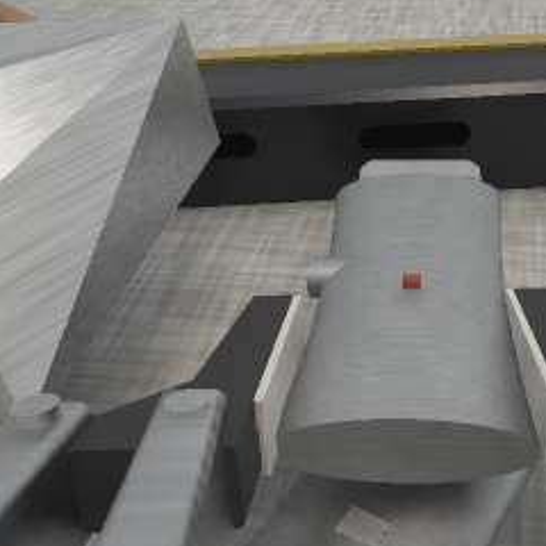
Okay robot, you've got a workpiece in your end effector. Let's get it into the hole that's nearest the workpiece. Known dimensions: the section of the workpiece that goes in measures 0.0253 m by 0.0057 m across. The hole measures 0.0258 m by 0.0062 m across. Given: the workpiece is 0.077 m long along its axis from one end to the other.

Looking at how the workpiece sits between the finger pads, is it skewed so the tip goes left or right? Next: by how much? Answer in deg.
right, 4 deg
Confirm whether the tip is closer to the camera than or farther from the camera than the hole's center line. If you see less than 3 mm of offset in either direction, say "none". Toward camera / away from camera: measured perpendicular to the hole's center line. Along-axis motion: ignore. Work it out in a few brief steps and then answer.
Tip at (420, 171), hole at (414, 136)
Gap along the axis ≈ 16.0 mm
Pushed straight in, it lands at (415, 136)
Its miss has a component of 0.0 px farther from the camera
Scale that way ≈ 3.93 px/mm
Offset = 0.0 / 3.93 = 0.0 mm
=> none
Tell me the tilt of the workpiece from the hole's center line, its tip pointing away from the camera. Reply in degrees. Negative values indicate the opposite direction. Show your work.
Tip at (420, 171)
50 mm back along its center line: (411, 315)
If it were straight, that would be at (444, 336)
The difference has a component of 24.0 px closer to the camera
At about 4.73 px/mm, that's 24.0 / 4.73 = 5.1 mm
Its tail end leans asin(5.1 / 50) = 6° that way, so its tip points farther from the camera
=> +6
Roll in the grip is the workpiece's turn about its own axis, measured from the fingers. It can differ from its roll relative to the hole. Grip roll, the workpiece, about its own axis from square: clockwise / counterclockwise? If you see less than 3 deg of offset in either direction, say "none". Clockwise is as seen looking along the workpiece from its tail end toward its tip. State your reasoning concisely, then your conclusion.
Across its tip, its midline runs from (364, 171) to (476, 171)
Square in the fingers, that would run from (364, 171) to (476, 171)
So it's rolled about 0°
=> none
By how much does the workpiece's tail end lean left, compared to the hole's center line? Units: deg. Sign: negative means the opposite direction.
+5
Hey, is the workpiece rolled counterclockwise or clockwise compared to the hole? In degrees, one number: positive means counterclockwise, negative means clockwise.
-1
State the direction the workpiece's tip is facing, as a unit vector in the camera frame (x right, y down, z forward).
[0.03, -0.56, 0.82]
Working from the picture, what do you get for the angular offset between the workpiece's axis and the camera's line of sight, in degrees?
25 deg
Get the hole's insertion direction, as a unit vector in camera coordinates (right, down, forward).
[-0.07, -0.63, 0.77]
